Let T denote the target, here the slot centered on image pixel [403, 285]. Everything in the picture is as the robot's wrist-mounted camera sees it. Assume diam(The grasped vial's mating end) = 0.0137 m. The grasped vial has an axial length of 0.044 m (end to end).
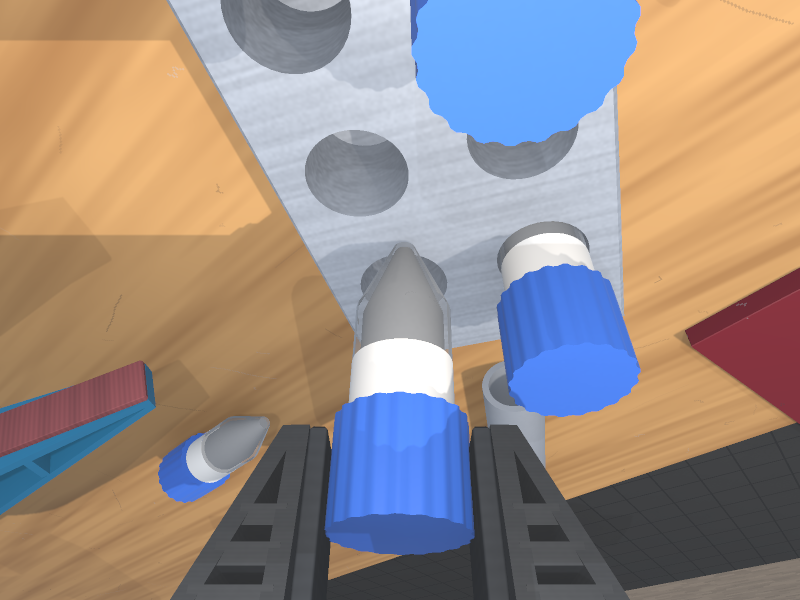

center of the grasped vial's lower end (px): [404, 249]
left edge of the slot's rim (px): [360, 286]
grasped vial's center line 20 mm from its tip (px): [402, 357]
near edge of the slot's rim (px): [403, 253]
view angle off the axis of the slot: 46 degrees
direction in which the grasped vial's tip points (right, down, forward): [0.02, -0.80, 0.60]
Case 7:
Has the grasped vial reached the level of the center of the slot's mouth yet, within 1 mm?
yes
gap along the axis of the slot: 0.3 mm
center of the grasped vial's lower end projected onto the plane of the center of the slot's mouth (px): [404, 247]
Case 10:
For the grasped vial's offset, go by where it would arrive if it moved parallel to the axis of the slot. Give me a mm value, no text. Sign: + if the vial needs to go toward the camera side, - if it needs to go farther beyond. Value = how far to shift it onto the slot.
-8.7
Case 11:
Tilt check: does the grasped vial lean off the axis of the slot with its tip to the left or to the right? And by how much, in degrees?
1 degree right
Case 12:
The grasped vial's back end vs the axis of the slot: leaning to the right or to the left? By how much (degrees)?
1 degree left
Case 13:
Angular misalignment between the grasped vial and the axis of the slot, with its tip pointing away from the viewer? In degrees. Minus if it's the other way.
-6
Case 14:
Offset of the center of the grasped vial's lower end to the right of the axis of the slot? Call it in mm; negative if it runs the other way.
0.1
